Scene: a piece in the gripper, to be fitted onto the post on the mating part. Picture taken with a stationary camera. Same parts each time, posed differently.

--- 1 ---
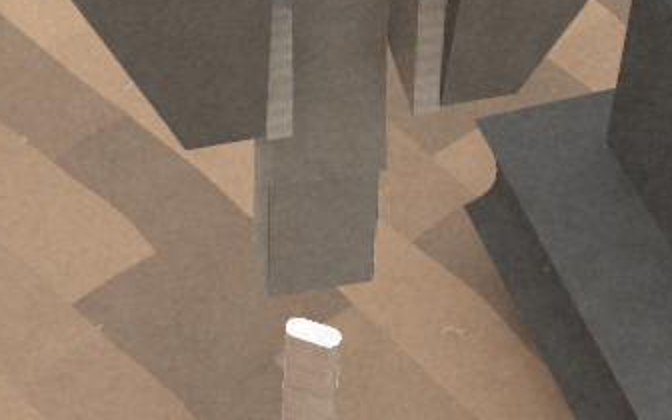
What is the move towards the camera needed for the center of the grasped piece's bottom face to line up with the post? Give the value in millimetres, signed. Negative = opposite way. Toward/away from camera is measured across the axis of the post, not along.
-1.4
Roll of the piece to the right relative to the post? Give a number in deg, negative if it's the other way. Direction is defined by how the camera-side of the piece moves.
+34
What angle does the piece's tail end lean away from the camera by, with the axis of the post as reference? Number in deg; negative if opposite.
0
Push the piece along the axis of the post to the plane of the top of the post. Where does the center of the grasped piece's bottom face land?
(308, 342)
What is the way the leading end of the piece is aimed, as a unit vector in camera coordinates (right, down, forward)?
[-0.06, 0.75, 0.66]
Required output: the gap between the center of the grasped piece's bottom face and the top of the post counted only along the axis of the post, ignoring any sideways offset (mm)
12.2 mm

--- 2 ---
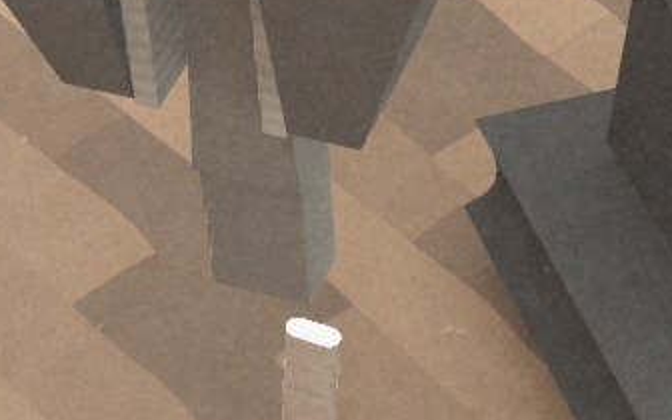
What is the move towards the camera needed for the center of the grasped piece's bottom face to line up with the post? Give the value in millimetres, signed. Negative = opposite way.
+1.4
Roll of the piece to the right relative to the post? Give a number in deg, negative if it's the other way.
0
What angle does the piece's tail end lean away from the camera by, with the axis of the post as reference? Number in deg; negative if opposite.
+2
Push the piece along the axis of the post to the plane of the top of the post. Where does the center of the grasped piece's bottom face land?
(273, 319)
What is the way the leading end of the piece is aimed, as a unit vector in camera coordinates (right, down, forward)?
[0.03, 0.77, 0.64]
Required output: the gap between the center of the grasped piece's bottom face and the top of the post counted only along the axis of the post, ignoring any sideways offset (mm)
7.7 mm

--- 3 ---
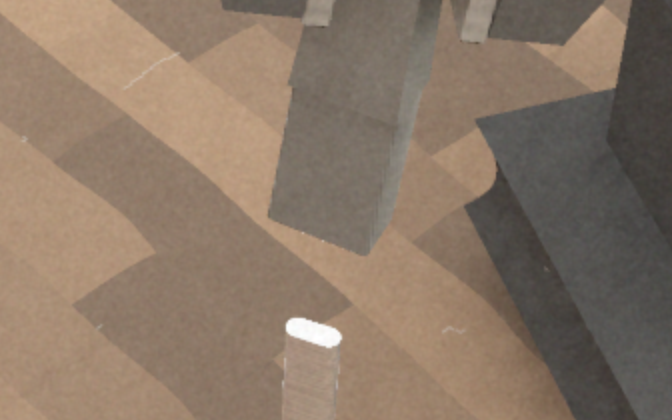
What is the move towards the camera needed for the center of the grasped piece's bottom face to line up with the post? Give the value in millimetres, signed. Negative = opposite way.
+1.1
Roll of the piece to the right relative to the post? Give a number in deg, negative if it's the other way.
-2
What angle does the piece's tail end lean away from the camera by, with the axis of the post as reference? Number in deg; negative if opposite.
+9
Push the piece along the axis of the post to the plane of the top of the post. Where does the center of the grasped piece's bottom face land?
(323, 324)
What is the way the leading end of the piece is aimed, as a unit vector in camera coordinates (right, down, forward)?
[-0.18, 0.83, 0.53]
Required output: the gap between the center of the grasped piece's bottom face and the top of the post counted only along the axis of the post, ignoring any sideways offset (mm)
15.8 mm

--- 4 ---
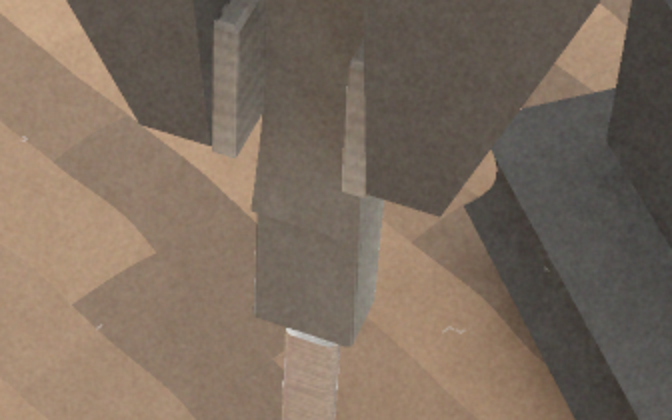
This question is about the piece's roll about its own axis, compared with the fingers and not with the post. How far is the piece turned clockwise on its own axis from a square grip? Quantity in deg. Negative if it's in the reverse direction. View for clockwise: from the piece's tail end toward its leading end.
0
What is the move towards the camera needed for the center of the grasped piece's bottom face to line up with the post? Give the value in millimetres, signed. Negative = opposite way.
0.0
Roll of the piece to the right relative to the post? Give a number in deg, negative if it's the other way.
0
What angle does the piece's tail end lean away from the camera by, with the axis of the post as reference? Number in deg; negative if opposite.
0
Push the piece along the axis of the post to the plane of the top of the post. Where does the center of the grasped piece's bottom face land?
(312, 332)
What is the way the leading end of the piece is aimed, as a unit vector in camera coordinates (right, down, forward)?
[-0.07, 0.74, 0.66]
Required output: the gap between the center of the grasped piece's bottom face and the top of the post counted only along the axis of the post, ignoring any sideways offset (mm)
3.8 mm

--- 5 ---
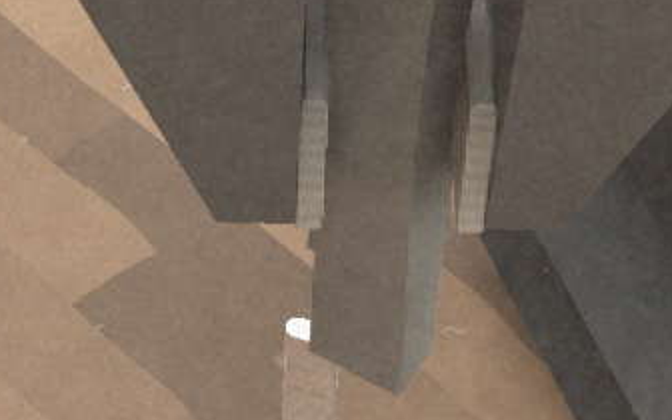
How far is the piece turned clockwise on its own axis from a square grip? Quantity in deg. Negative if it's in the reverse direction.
+32
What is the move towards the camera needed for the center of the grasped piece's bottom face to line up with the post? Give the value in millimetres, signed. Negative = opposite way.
-2.0
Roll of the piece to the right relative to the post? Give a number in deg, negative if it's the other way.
-10
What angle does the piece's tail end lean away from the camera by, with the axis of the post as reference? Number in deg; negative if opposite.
0
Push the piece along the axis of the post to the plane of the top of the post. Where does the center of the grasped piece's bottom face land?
(370, 351)
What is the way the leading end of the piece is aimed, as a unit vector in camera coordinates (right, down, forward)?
[-0.06, 0.74, 0.66]
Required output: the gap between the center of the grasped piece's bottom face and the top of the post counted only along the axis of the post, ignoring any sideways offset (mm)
0.2 mm

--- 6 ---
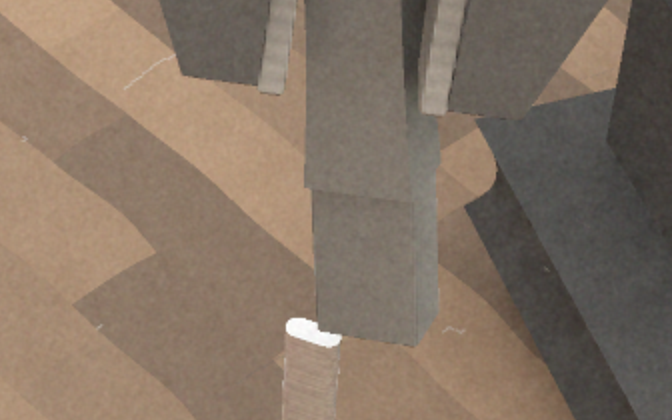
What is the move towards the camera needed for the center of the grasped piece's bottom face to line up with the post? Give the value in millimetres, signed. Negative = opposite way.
-2.0
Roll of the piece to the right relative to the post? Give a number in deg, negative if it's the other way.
0
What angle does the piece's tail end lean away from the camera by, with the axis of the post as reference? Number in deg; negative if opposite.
+19
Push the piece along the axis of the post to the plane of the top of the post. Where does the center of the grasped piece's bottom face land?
(375, 352)
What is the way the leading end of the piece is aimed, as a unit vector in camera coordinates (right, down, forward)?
[0.03, 0.93, 0.38]
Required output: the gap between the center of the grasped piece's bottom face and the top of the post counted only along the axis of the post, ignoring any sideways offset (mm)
4.6 mm

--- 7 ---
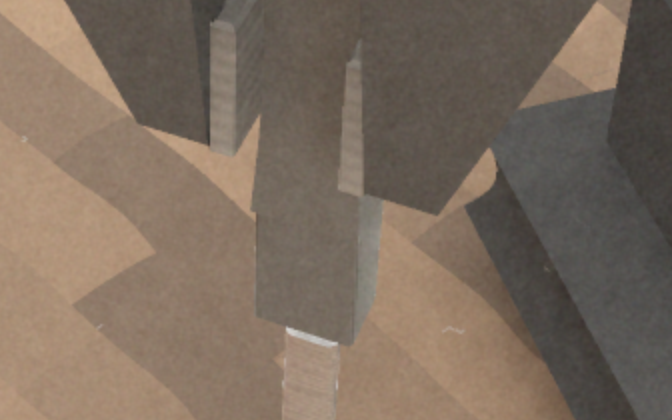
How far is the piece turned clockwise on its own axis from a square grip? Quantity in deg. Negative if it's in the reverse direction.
0
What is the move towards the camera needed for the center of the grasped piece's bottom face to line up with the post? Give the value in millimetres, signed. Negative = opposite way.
0.0
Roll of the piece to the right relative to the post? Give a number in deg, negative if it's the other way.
0
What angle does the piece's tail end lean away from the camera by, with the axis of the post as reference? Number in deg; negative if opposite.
0
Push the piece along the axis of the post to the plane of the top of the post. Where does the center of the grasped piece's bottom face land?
(313, 332)
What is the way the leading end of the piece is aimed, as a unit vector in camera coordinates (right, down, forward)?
[-0.06, 0.74, 0.66]
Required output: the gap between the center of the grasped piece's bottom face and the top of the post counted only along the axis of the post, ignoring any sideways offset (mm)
3.9 mm

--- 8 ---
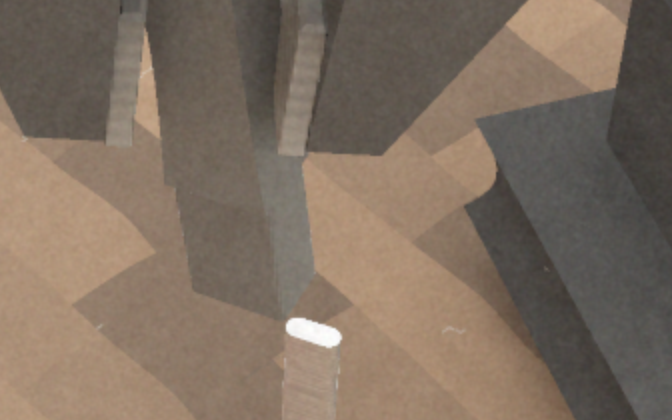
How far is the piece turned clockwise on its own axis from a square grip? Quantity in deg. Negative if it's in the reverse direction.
+30
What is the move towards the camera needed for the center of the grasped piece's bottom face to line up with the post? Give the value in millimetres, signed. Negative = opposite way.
+1.9
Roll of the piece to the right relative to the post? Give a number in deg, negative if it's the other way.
-6
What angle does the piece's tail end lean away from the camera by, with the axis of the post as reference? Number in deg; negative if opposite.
0
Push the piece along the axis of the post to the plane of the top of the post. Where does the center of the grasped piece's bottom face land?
(253, 315)
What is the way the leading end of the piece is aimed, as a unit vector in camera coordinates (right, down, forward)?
[0.06, 0.75, 0.66]
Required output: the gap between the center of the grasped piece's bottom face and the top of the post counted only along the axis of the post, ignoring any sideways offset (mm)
5.2 mm
